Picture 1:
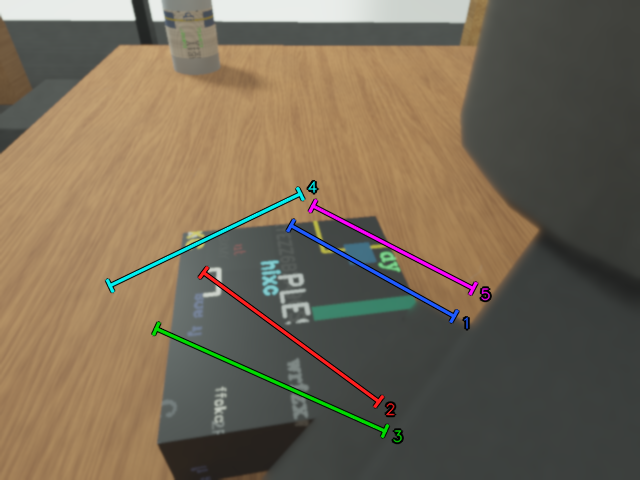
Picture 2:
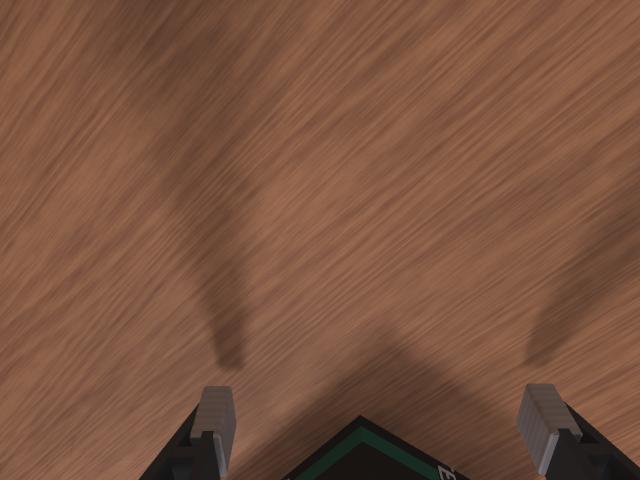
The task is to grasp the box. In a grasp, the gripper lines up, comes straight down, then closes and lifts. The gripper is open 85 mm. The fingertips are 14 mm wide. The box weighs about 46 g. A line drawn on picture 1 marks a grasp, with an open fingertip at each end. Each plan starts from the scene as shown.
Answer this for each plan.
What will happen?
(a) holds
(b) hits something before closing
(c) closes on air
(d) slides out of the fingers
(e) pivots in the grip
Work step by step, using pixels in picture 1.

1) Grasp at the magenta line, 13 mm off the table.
Open fingertips: (313, 205) and (473, 288)
Way in: clear.
The fingers overlap it by 14 mm from their tips.
They meet a corner or a slope.
That's too steep for friction to hold.
Answer: d

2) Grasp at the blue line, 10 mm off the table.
Open fingertips: (290, 225) and (454, 316)
Way in: clear.
The fingers overlap it by 17 mm from their tips.
They meet a corner or a slope.
That's too steep for friction to hold.
Answer: d
